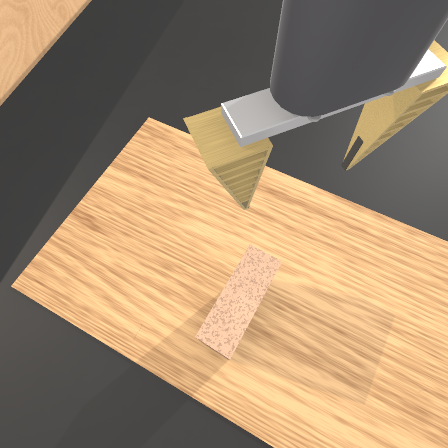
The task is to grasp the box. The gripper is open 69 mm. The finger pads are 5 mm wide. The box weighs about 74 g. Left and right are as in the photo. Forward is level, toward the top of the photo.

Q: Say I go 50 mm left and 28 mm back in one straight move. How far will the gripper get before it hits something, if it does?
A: All the way
